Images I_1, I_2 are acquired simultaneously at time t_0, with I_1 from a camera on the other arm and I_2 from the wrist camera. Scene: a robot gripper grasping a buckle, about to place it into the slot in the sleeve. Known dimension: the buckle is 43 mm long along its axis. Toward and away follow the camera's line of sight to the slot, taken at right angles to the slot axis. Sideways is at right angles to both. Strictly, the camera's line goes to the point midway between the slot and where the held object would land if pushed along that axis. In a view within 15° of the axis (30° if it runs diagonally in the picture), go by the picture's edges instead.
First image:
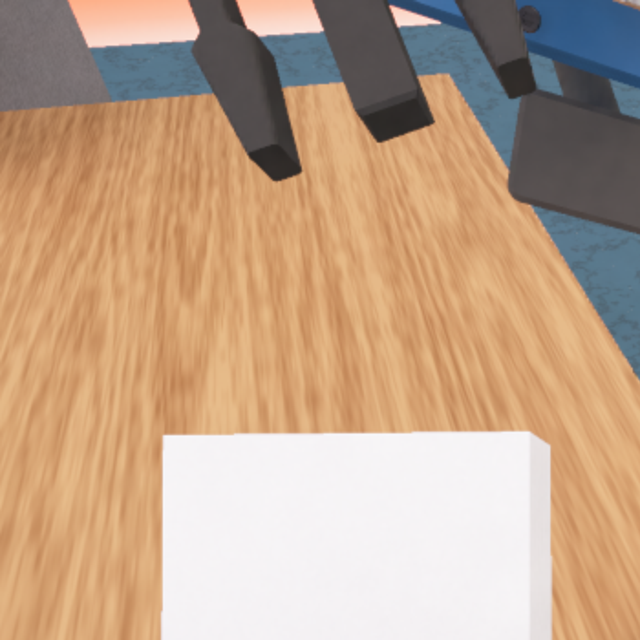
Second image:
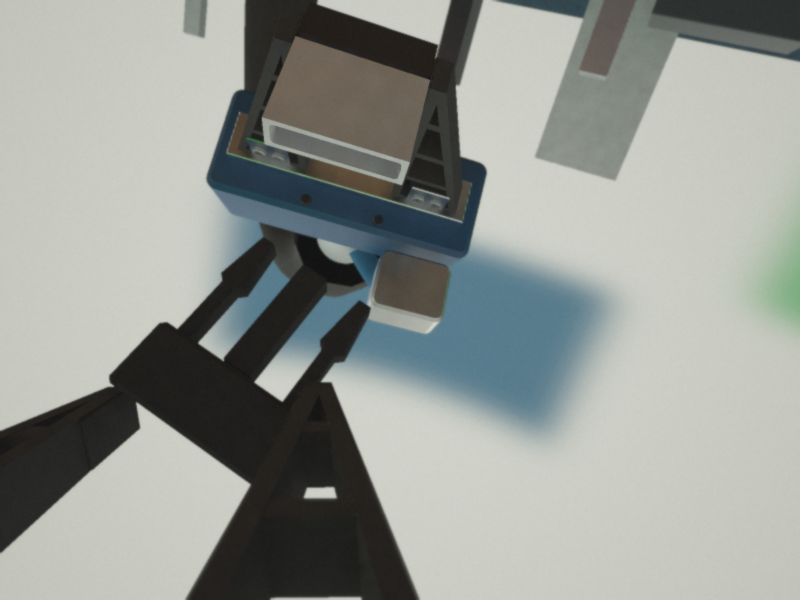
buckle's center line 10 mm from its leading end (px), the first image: (364, 35)
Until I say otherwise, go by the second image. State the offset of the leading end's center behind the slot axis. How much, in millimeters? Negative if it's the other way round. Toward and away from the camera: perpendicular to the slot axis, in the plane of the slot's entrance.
1.8
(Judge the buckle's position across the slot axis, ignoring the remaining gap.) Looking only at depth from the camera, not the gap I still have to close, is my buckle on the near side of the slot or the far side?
It's on the far side.
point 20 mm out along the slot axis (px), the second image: (314, 217)
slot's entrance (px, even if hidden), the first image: (367, 440)
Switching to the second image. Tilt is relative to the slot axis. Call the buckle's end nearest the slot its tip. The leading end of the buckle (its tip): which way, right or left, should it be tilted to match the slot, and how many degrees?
Left, 20.9°
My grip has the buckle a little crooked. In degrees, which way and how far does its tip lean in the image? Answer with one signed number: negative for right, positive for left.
-20.9°
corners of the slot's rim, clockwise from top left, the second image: (268, 123), (402, 164), (397, 180), (270, 142)
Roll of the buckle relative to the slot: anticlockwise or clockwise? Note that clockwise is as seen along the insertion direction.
anticlockwise
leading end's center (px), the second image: (316, 277)
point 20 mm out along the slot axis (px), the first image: (367, 258)
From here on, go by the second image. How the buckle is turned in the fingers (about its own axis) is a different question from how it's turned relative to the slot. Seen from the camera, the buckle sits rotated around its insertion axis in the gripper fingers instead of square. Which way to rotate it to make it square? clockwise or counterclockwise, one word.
counterclockwise
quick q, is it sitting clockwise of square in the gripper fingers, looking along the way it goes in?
yes
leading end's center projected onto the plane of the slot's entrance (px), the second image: (351, 163)
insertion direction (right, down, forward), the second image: [0.20, -0.90, 0.38]
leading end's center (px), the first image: (398, 120)
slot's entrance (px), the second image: (335, 153)
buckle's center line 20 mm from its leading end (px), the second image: (261, 343)
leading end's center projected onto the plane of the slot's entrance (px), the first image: (398, 437)
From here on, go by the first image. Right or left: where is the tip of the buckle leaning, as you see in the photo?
right
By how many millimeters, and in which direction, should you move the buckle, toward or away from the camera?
3.7 mm away from the camera
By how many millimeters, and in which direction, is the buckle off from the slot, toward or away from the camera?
3.7 mm toward the camera
